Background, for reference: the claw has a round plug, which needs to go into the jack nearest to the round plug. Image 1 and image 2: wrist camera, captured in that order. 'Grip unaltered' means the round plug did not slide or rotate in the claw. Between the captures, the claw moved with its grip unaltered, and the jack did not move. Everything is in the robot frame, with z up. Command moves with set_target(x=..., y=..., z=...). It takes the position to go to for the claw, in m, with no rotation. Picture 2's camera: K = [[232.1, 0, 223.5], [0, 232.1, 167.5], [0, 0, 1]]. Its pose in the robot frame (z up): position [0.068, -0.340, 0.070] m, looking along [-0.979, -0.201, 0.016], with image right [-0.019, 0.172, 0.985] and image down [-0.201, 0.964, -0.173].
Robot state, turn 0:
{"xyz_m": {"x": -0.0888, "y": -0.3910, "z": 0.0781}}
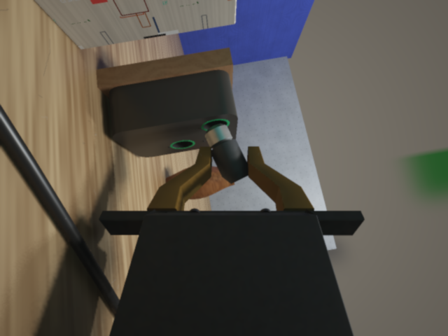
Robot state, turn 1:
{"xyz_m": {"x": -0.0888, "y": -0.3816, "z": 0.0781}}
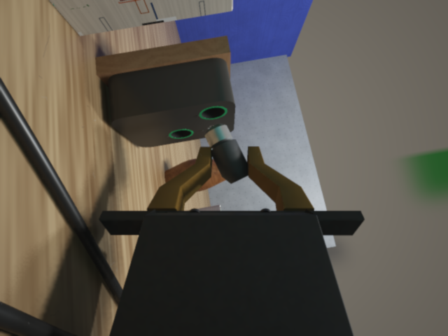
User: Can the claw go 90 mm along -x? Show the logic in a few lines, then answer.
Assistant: Now at {"x": -0.0888, "y": -0.3816, "z": 0.0781}
Move by {"x": -0.0900, "y": 0.0000, "z": 0.0000}
x: -0.0888 - 0.0900 = -0.1788
y: -0.3816 + 0.0000 = -0.3816
z: 0.0781 + 0.0000 = 0.0781
Answer: set_target(x=-0.1788, y=-0.3816, z=0.0781)
